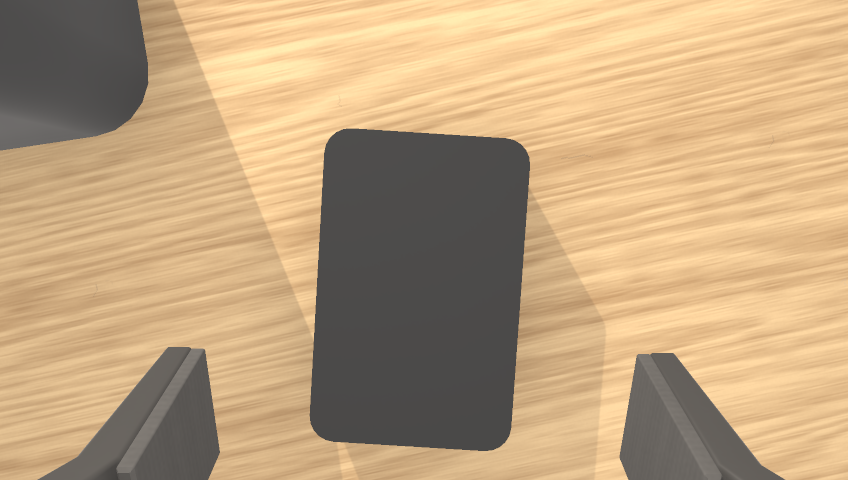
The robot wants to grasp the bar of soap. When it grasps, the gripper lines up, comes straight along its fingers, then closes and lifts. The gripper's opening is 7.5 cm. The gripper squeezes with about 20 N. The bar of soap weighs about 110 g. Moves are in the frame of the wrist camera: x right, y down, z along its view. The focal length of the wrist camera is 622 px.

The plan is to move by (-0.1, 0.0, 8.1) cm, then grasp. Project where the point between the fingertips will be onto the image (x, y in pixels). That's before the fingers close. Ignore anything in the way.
(417, 334)

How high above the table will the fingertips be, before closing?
0.9 cm

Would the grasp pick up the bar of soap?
Yes.

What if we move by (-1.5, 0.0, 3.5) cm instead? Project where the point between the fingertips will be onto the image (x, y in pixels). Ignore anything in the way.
(360, 365)

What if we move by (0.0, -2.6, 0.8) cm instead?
(420, 262)

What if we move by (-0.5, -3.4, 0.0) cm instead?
(394, 217)

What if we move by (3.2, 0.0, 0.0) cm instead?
(597, 404)
